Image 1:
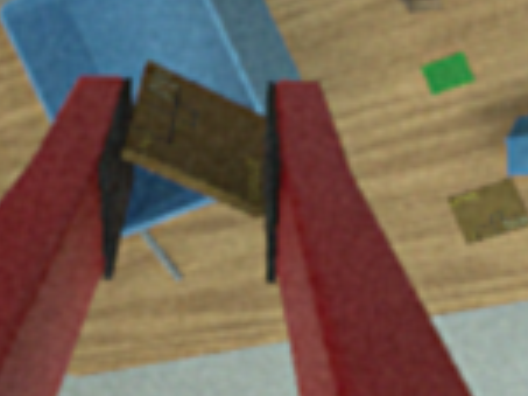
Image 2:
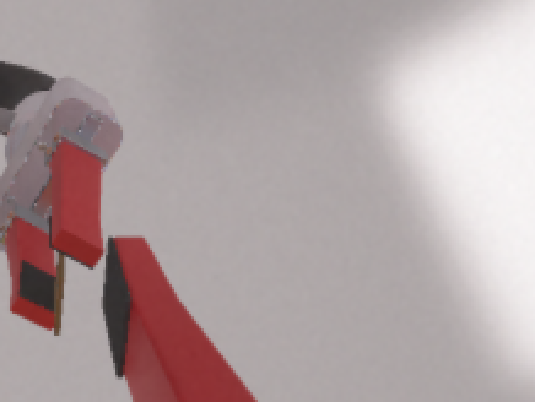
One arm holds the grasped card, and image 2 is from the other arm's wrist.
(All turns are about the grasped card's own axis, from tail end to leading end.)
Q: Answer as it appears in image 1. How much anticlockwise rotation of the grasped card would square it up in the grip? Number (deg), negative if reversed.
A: 27
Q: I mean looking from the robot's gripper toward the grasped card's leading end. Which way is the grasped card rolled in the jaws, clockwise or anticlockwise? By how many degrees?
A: 27° clockwise
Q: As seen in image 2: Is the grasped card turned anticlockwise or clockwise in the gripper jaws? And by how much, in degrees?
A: 27° anticlockwise
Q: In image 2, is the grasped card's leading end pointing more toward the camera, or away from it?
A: Toward
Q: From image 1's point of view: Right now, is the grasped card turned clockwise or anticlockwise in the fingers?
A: Clockwise
